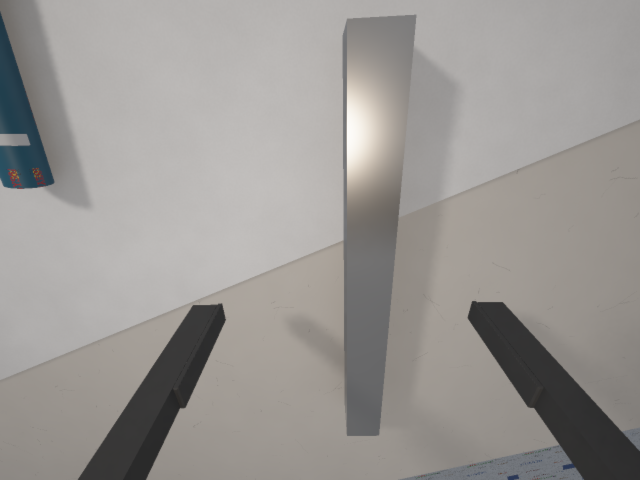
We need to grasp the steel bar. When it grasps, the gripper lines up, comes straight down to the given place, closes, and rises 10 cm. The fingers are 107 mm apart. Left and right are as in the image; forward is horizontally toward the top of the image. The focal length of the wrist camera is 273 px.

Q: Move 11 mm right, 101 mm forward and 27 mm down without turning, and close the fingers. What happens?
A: It swings in the fingers, since they grip too far from its center of mass.

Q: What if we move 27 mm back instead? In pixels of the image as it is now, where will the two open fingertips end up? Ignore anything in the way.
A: (233, 355) and (455, 354)

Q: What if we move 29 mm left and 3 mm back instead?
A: (161, 315) and (402, 313)

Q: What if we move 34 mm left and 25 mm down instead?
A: (174, 279) and (379, 276)

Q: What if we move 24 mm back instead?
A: (232, 350) and (456, 349)

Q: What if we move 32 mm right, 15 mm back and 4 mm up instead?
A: (298, 345) and (539, 343)
